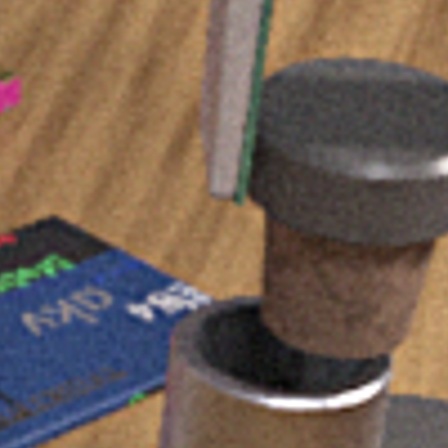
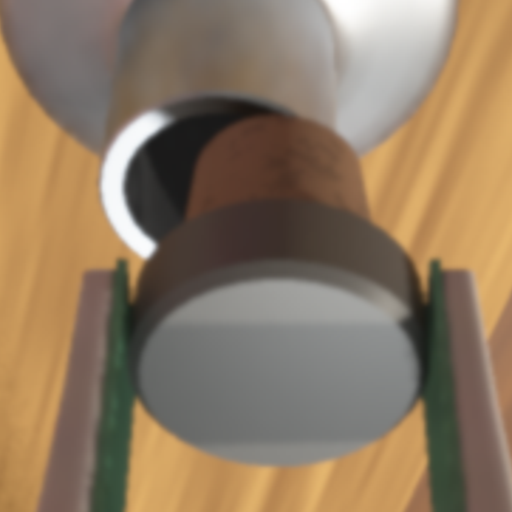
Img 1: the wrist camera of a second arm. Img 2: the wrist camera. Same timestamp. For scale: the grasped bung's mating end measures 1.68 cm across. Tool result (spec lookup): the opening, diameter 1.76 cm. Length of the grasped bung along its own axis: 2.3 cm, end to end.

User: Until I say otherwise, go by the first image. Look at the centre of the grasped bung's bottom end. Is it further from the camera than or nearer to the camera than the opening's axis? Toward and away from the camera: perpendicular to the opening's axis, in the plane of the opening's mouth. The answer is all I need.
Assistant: Further
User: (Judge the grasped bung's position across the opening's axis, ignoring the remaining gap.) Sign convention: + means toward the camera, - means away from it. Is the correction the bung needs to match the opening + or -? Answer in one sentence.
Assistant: The correction is +.
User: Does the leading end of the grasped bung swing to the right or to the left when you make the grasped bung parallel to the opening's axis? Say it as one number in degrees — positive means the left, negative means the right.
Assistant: -1
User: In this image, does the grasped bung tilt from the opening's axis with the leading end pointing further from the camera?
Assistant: Yes
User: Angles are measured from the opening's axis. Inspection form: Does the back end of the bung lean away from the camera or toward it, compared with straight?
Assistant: The back end leans 3° toward the camera.
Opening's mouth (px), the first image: (282, 346)
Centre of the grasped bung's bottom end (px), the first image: (335, 317)
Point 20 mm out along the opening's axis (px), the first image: (308, 163)
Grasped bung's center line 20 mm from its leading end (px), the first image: (365, 139)
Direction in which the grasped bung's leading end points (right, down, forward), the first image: [-0.05, 0.82, 0.57]
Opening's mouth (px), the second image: (219, 191)
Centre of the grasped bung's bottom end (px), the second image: (278, 180)
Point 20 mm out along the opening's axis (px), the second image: (211, 347)
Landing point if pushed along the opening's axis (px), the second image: (278, 166)
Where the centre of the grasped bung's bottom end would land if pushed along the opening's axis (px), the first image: (333, 334)
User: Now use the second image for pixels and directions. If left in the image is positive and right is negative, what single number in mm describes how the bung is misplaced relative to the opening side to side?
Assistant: -5.3 mm
